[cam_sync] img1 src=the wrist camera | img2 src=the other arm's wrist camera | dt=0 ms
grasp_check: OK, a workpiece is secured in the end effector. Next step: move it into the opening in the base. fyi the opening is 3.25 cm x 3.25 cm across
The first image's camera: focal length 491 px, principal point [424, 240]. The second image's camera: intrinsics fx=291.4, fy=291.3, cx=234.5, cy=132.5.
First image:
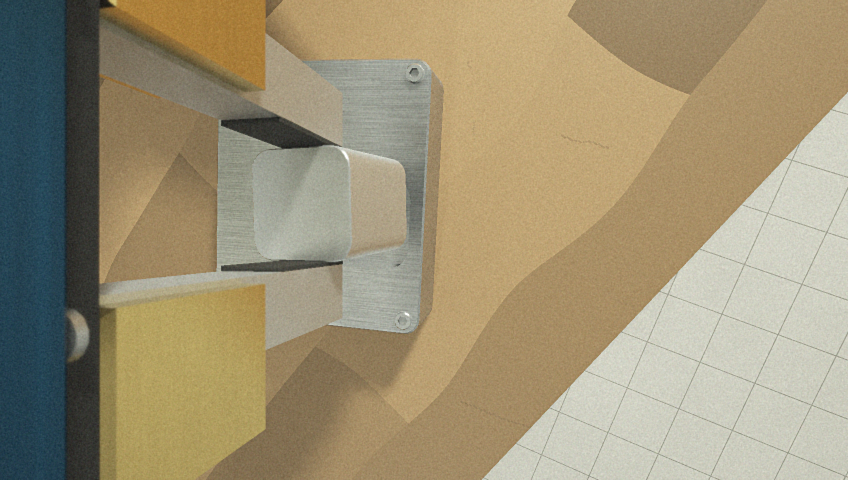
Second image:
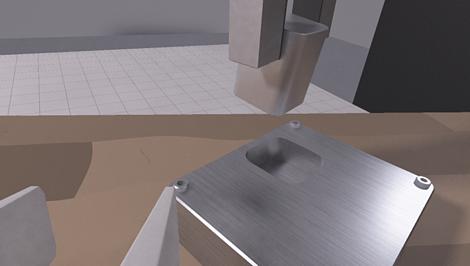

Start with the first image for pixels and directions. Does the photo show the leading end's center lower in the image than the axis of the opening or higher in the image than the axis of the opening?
Higher
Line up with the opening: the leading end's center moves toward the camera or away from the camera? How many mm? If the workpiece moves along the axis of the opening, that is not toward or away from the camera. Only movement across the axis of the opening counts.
11.2 mm away
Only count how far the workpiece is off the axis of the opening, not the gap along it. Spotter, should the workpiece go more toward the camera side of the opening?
No
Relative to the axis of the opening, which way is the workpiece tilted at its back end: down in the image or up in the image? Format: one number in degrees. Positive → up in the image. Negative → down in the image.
1
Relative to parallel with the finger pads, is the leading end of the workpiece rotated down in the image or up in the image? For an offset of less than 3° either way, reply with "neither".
Up
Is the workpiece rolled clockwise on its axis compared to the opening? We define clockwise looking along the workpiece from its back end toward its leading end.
No
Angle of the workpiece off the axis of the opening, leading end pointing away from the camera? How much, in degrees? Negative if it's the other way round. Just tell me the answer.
-7
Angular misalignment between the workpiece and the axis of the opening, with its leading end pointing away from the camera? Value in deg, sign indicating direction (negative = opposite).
-7
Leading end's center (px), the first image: [365, 205]
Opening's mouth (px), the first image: [365, 222]
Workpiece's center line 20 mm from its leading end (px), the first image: [329, 204]
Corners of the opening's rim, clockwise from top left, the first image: [324, 175], [411, 178], [407, 271], [321, 263]
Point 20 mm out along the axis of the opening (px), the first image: [344, 225]
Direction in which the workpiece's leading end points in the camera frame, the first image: [0.33, -0.06, 0.94]
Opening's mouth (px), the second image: [284, 157]
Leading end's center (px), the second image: [268, 96]
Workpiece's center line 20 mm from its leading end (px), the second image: [279, 54]
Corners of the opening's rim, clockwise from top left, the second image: [238, 155], [277, 134], [329, 160], [294, 188]
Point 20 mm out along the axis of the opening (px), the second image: [291, 122]
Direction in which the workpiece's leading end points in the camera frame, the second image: [-0.17, 0.81, 0.57]
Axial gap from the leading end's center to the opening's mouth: 30.9 mm
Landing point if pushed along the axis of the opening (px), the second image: [259, 153]
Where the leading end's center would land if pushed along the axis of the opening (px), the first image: [394, 204]
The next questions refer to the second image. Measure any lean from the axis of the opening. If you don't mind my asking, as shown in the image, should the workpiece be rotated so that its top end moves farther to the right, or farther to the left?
Its top end should move 6° farther to the left.
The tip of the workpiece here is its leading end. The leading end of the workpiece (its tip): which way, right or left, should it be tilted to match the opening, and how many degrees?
Right, 6°
